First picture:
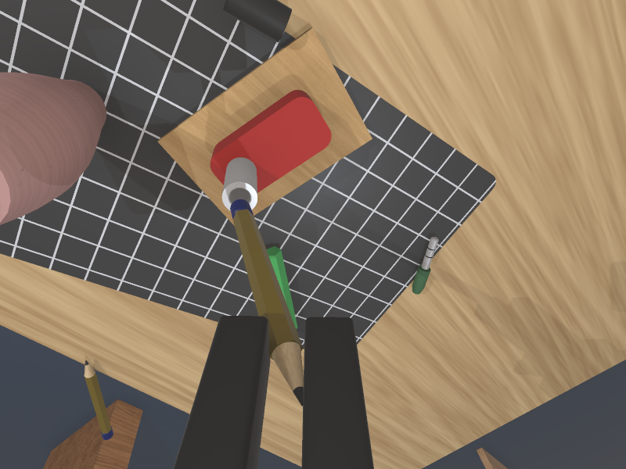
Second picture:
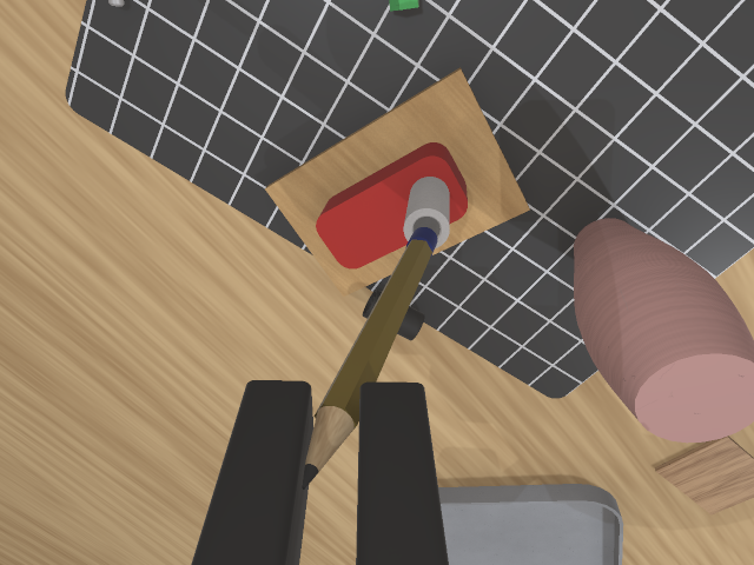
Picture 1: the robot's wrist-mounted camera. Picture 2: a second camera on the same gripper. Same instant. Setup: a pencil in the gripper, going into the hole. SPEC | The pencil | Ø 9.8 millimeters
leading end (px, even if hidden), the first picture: (240, 207)
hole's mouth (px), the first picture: (239, 198)
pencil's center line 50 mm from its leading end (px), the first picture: (258, 265)
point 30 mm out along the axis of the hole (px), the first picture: (238, 227)
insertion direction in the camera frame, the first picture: [-0.14, -0.52, 0.84]
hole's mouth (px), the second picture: (426, 229)
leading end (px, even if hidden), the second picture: (425, 237)
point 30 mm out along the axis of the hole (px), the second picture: (423, 267)
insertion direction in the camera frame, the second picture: [0.13, -0.51, 0.85]
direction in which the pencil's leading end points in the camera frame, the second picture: [0.29, -0.48, 0.83]
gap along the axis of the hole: 9 mm
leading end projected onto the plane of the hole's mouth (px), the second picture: (426, 227)
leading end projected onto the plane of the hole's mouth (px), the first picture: (240, 199)

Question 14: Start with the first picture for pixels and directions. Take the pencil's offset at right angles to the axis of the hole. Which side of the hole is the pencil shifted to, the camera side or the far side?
The far side, 1 mm.

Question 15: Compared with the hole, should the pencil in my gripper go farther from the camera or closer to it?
It should go closer to the camera.

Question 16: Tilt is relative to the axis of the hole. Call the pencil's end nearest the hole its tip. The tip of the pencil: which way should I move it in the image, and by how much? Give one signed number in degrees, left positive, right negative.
-9°
